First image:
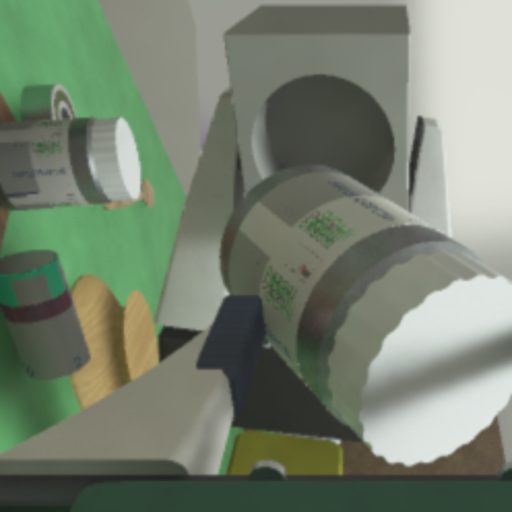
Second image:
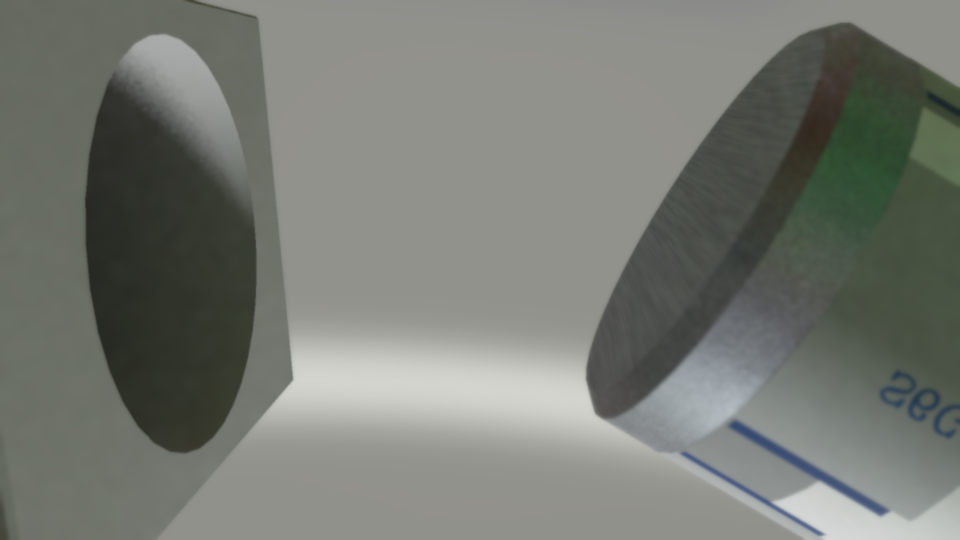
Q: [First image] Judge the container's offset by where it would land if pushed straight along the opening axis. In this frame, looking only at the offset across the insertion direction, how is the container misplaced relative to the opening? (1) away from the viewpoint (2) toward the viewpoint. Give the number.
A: 1
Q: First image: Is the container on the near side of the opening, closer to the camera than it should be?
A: No
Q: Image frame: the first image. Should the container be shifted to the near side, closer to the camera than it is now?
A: Yes
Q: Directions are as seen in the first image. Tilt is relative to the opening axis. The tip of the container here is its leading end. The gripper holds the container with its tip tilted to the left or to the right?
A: The tip is tilted to the left.
